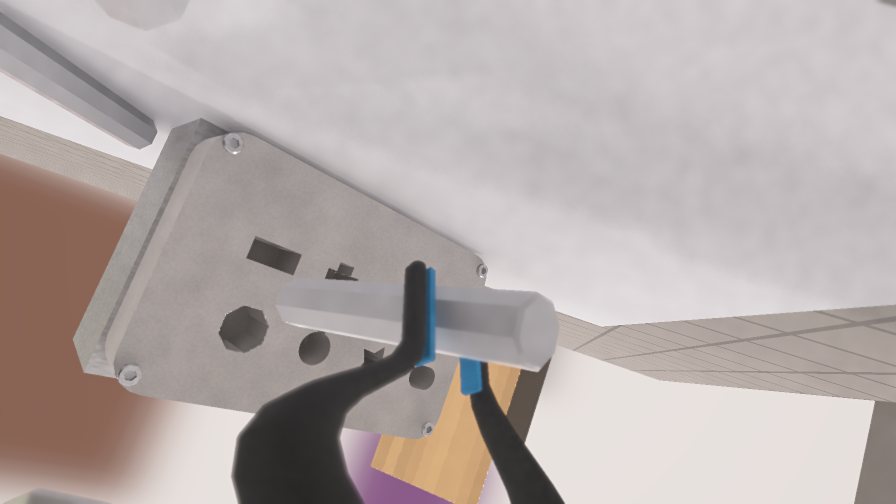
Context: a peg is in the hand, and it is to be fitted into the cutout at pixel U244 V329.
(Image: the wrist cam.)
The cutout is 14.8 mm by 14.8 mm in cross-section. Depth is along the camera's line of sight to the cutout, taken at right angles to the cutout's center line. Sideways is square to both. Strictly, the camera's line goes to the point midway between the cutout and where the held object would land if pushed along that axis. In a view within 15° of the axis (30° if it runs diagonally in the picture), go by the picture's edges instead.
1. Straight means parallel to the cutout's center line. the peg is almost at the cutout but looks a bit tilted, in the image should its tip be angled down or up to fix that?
its tip should be angled up.

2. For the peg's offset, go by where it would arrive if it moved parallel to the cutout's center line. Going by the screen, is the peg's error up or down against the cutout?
The error is up on the screen.

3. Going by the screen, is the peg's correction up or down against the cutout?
The correction is down on the screen.

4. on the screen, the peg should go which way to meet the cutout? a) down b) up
a

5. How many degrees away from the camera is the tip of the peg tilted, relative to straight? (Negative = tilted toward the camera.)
-2°

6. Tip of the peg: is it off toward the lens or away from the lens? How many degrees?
Toward the lens, 2°
